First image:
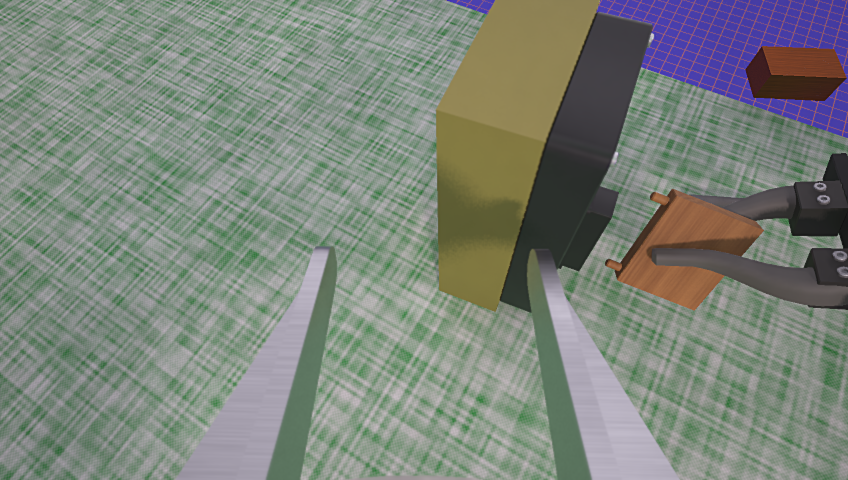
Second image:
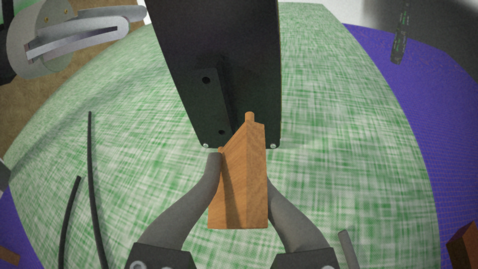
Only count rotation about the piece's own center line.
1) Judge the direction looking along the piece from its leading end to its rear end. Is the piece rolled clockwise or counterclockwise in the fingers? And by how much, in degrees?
counterclockwise, 22°
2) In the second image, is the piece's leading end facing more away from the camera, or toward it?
away
